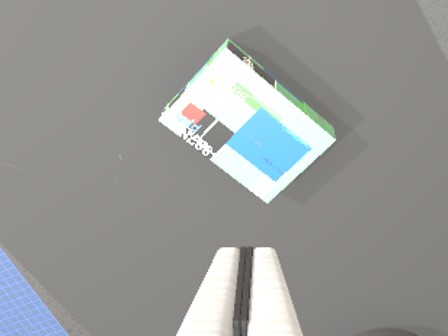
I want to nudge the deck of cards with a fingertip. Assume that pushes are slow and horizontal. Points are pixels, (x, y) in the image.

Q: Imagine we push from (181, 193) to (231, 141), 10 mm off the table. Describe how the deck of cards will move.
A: It slides along with almost no turn.
